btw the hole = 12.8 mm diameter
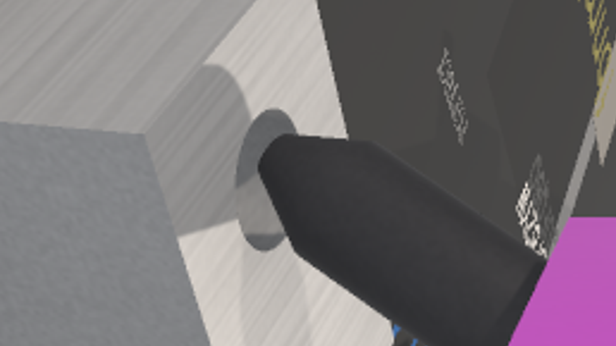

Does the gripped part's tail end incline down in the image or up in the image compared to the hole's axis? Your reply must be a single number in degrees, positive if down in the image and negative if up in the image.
28

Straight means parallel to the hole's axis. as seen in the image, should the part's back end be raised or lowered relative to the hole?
it should be raised.

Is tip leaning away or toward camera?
toward

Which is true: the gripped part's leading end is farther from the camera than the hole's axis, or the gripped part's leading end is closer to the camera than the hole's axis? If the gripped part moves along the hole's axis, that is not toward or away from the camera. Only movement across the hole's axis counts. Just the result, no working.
Closer

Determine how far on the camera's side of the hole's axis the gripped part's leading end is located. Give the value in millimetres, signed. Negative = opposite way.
4

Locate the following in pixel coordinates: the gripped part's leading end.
(274, 154)

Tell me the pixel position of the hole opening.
(270, 180)

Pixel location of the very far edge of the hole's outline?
(302, 182)

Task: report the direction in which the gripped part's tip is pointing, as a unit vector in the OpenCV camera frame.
[-0.81, -0.55, 0.18]

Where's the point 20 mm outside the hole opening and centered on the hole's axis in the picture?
(482, 199)

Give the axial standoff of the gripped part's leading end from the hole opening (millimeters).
2 mm

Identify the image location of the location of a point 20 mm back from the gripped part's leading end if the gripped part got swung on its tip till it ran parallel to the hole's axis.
(493, 173)

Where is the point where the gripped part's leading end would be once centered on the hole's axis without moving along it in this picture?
(292, 182)

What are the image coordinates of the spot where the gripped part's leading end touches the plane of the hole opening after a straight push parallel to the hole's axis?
(251, 152)
